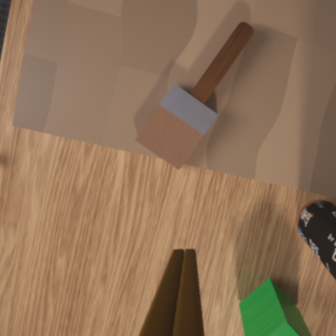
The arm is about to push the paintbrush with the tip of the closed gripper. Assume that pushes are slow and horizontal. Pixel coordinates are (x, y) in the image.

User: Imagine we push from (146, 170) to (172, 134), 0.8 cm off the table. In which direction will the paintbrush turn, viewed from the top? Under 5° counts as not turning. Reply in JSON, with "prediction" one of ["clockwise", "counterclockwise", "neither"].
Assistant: {"prediction": "neither"}
